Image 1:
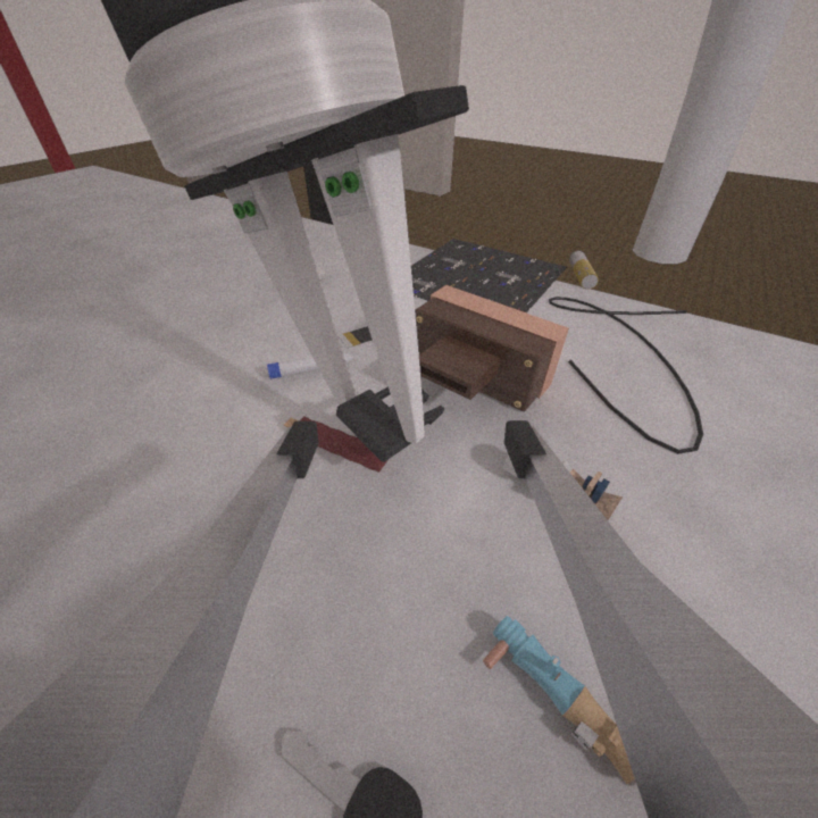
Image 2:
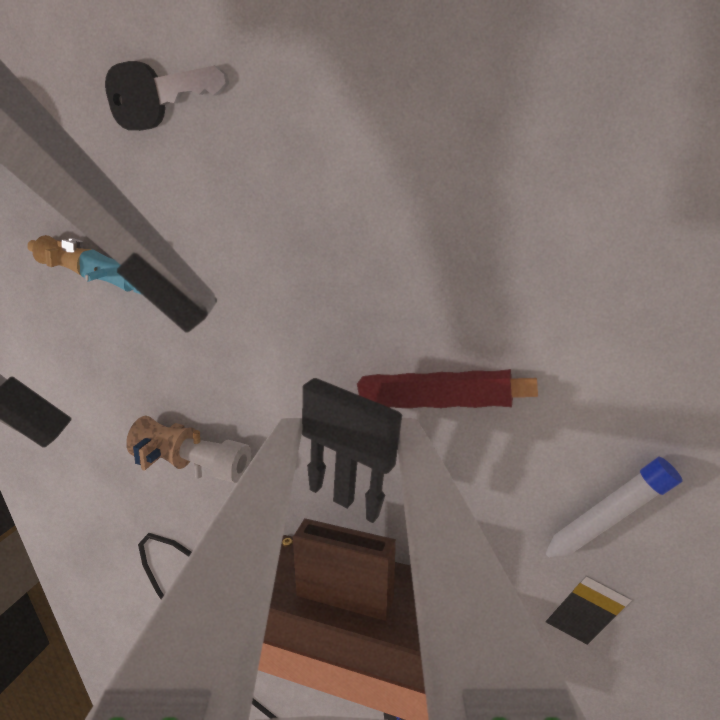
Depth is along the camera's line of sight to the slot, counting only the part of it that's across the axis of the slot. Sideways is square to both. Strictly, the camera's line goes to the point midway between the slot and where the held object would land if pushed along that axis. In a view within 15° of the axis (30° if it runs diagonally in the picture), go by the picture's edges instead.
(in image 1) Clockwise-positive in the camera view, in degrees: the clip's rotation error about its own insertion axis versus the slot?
14°
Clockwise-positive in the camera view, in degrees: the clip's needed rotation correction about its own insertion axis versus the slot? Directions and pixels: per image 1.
-14°
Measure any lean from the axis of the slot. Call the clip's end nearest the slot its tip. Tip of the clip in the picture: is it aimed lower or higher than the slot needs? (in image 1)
lower
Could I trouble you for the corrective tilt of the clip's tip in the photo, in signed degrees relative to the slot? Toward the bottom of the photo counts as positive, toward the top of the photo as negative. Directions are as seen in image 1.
-7°
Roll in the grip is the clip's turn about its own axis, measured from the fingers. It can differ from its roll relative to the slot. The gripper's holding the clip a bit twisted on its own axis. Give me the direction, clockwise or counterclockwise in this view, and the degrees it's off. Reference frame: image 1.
Clockwise, 32°
